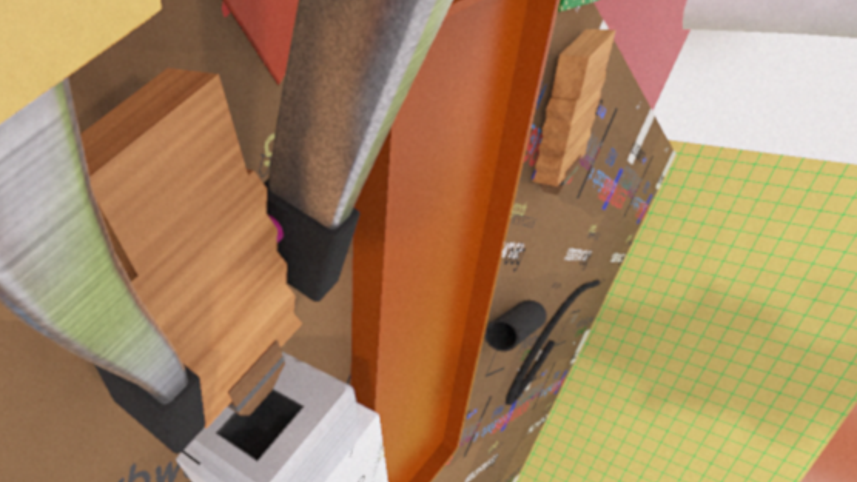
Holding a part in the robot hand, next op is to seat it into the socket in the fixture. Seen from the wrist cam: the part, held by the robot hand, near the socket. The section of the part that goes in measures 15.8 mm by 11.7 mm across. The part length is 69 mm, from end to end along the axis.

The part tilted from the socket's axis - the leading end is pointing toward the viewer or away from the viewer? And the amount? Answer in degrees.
0°

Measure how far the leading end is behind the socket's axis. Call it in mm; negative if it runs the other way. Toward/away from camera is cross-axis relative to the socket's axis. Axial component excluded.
0
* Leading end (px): [251, 395]
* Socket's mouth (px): [259, 419]
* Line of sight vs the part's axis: 38°
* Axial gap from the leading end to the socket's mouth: 11 mm
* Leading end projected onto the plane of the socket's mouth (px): [262, 419]
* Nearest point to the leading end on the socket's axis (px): [248, 395]
